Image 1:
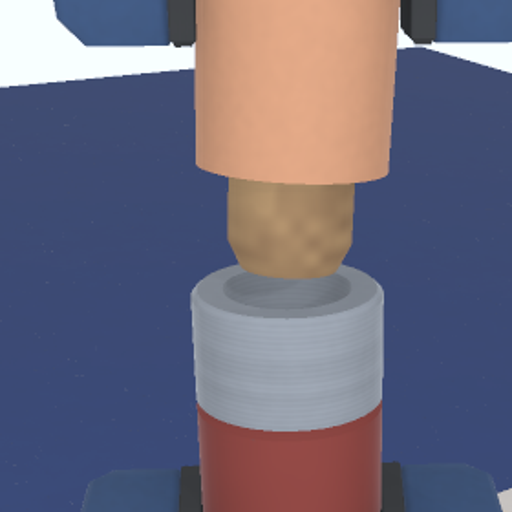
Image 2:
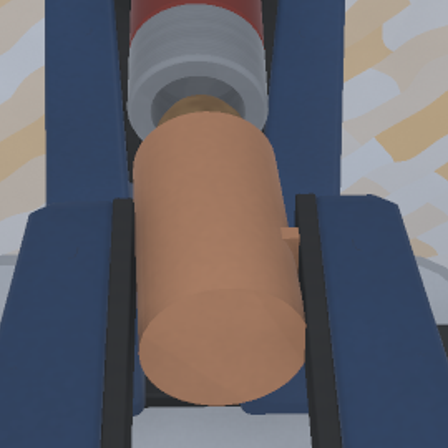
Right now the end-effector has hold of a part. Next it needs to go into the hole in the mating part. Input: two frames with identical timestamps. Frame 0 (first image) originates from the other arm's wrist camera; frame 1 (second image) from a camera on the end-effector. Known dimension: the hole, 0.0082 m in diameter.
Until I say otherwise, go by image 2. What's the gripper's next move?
Tilt the part's rear end 3 degrees to the left and 5 degrees away from the viewer, pivoting on its tip. Then slide it straight in.
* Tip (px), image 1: [288, 267]
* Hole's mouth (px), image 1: [287, 287]
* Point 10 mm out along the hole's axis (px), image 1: [283, 125]
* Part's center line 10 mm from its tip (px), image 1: [294, 100]
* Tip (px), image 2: [199, 123]
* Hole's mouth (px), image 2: [198, 112]
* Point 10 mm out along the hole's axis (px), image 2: [199, 195]
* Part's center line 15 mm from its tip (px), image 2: [212, 241]
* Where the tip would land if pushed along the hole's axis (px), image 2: [199, 113]
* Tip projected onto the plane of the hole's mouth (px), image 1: [289, 287]

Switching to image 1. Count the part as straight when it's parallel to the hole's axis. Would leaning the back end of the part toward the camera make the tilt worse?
No

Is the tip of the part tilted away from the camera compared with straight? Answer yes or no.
no
